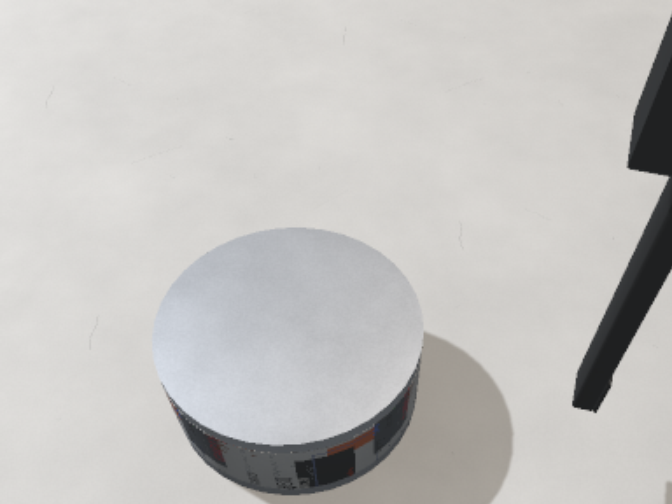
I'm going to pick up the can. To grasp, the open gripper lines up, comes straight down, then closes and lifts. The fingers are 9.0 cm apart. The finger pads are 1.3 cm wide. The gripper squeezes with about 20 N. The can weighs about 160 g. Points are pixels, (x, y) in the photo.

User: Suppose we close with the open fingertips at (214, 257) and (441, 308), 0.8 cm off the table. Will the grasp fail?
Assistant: Yes.
